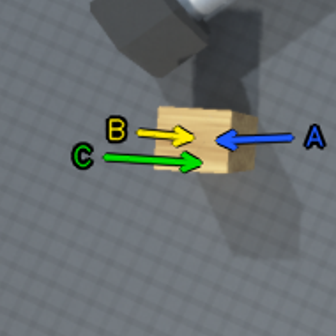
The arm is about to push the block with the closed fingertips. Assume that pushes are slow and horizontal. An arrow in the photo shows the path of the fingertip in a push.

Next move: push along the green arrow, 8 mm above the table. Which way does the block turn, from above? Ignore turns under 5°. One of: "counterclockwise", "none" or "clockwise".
counterclockwise
